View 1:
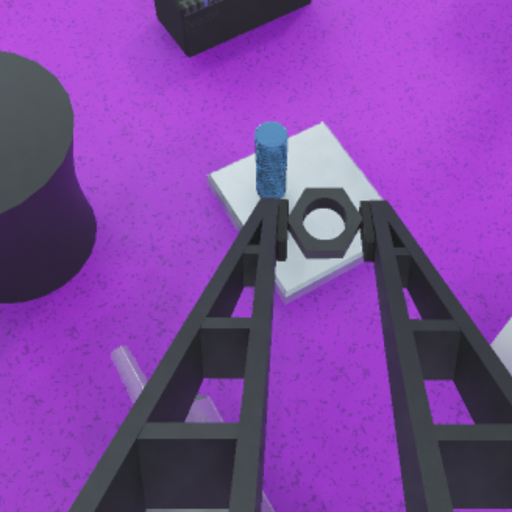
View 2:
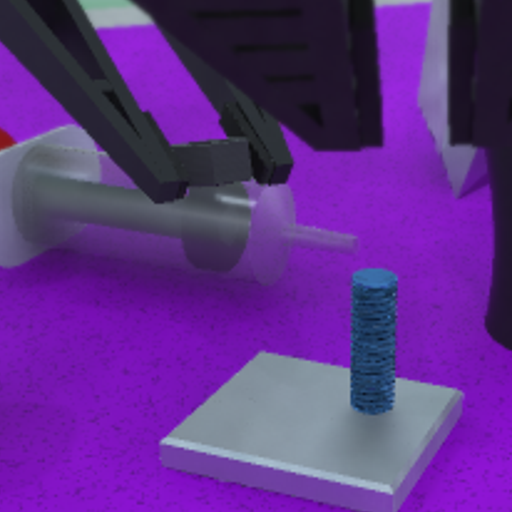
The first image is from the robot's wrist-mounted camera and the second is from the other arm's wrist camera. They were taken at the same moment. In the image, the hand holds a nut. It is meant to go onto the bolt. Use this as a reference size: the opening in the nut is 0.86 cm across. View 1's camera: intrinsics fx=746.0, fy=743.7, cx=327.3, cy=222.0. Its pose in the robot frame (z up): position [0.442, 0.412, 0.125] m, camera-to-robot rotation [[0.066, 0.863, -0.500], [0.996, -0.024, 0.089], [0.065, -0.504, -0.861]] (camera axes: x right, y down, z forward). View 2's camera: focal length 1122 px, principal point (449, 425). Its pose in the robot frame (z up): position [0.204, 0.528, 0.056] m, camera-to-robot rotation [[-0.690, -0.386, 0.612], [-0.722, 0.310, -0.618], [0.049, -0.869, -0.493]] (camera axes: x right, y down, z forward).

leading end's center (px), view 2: (215, 182)
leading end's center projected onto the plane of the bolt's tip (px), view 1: (320, 250)
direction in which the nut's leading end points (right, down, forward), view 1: [-0.04, 0.29, 0.96]
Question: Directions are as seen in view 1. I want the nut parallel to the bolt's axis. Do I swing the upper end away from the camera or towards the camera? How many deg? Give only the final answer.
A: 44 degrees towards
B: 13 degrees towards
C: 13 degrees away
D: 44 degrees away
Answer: C
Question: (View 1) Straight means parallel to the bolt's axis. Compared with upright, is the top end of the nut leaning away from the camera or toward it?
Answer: toward
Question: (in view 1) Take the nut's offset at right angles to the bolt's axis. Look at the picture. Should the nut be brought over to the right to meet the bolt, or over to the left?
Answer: left
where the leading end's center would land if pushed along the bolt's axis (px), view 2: (218, 235)
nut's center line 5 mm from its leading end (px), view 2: (211, 152)
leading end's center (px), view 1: (323, 228)
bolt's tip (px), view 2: (374, 276)
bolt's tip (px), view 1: (271, 133)
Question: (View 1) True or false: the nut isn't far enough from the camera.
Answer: True
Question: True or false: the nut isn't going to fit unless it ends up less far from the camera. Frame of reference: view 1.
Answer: False
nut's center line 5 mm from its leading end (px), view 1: (324, 221)
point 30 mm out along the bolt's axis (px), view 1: (271, 42)
